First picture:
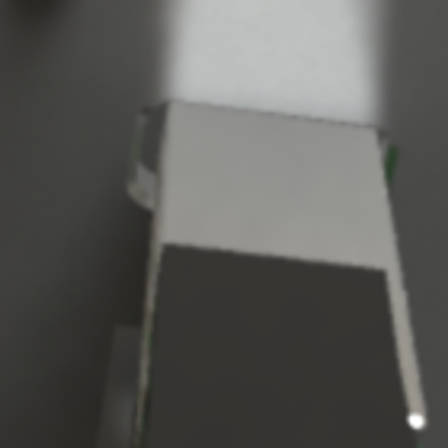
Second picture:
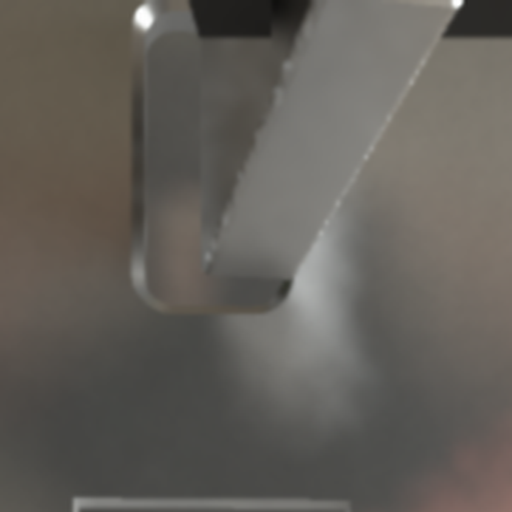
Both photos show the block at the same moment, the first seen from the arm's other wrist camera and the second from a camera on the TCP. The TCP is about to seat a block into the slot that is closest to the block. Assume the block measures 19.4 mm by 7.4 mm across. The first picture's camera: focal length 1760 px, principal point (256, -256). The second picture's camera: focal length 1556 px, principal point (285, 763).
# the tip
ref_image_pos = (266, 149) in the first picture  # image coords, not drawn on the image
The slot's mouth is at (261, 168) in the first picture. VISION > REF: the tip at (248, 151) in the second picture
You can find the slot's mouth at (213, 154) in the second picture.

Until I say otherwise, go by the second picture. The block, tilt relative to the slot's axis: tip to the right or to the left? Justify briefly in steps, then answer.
Tip at (248, 151)
20 mm back along its center line: (300, 24)
If it were straight, that would be at (254, 25)
The difference has a component of 45.9 px to the right
At about 15.85 px/mm, that's 45.9 / 15.85 = 2.9 mm
Its back end leans asin(2.9 / 20) = 8° that way, so its tip points to the left
Answer: Left

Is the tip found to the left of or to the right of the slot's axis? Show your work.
Tip at (248, 151), slot at (213, 154)
Gap along the axis ≈ 0.7 mm
Pushed straight in, it lands at (248, 155)
Its miss has a component of 35.0 px to the right
Scale that way ≈ 13.13 px/mm
Offset = 35.0 / 13.13 = 2.7 mm
Answer: Right
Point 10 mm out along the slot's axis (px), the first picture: (262, 238)
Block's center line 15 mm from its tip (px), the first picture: (270, 235)
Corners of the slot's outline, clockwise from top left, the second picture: (143, 5), (282, 8), (282, 303), (143, 301)
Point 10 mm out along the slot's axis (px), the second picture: (212, 97)
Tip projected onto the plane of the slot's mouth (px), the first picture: (266, 144)

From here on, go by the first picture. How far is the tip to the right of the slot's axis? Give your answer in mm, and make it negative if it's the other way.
0.5
